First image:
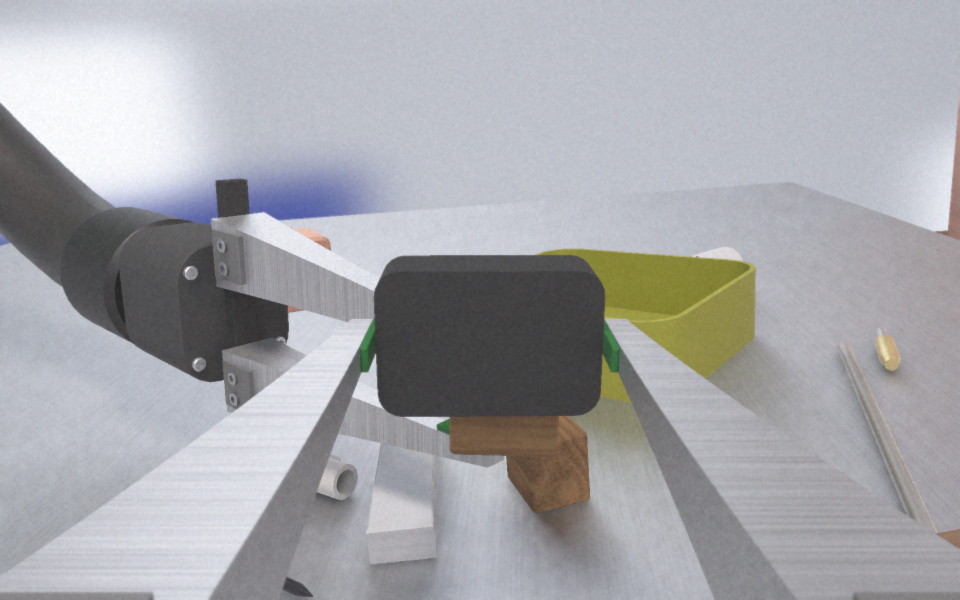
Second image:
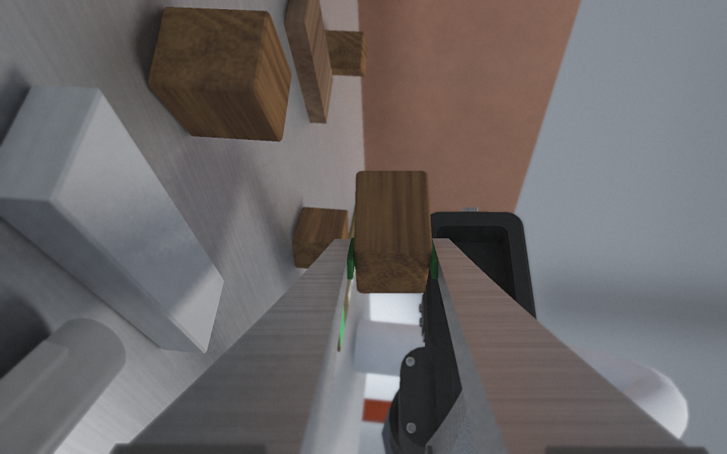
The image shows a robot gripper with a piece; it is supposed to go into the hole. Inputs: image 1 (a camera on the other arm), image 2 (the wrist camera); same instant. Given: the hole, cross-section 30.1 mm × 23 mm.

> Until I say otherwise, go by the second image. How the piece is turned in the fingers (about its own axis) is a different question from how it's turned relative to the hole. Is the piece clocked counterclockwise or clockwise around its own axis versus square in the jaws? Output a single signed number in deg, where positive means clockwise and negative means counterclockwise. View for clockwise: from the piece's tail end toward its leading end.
0
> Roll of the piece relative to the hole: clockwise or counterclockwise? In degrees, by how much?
Counterclockwise, 1°
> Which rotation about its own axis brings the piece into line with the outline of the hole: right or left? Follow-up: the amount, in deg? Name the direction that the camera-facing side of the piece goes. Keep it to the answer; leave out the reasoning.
Left, 1°
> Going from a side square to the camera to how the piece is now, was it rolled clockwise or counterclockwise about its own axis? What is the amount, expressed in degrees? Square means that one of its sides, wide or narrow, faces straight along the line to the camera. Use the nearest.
Counterclockwise, 3°
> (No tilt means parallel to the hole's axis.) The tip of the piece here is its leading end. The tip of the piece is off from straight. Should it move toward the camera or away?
away
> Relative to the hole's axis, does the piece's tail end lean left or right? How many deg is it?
0°
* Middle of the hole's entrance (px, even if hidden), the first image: x=499, y=325
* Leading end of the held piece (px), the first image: x=504, y=420
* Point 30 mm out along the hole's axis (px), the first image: x=494, y=292
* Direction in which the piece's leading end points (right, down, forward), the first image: [-0.03, 0.28, -0.96]
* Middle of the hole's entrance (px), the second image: x=475, y=266
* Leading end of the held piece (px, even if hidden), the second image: x=390, y=254
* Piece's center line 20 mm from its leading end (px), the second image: x=392, y=217
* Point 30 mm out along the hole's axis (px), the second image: x=490, y=215
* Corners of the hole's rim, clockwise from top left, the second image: x=436, y=225, x=507, y=226, x=517, y=311, x=440, y=311
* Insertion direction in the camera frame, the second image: [0.04, 0.52, 0.86]
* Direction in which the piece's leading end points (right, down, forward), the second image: [0.02, 0.55, 0.83]
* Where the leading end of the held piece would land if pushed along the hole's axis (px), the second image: x=390, y=261
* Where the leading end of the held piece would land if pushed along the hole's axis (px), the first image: x=505, y=428
